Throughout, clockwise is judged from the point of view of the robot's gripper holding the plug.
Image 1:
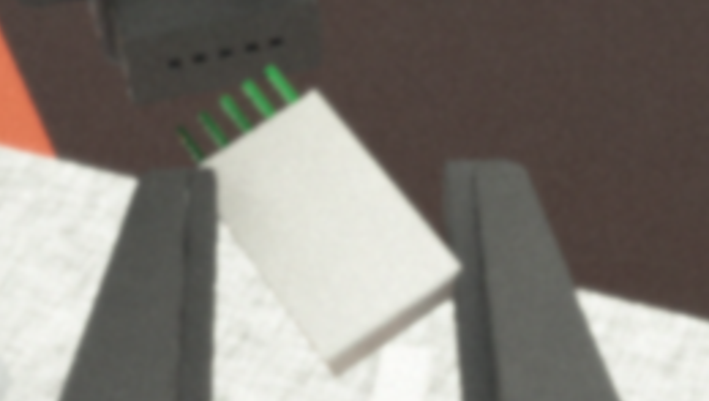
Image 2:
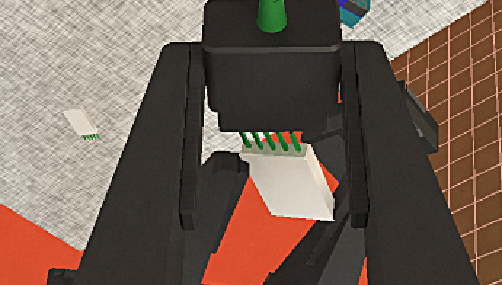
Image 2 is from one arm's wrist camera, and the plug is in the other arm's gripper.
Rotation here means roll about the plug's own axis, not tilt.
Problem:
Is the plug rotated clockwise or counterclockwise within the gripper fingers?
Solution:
counterclockwise
